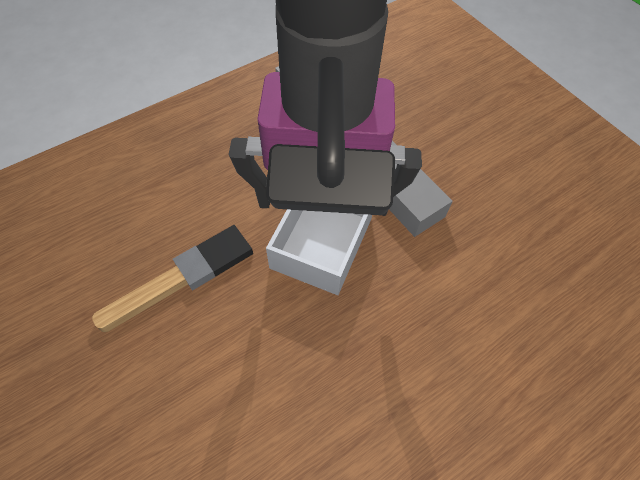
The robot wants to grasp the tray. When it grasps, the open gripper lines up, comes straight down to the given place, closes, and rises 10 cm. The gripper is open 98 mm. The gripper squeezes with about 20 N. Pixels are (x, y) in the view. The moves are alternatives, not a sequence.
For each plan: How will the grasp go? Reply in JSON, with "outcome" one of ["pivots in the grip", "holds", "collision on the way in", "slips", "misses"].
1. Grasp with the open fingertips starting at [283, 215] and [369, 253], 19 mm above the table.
{"outcome": "holds"}
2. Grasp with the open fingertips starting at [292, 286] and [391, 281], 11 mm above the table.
{"outcome": "slips"}
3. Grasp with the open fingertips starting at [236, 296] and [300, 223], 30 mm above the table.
{"outcome": "holds"}
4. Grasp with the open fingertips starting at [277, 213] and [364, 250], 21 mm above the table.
{"outcome": "holds"}
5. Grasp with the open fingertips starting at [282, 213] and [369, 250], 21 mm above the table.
{"outcome": "holds"}
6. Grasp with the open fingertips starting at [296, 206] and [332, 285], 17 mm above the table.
{"outcome": "collision on the way in"}
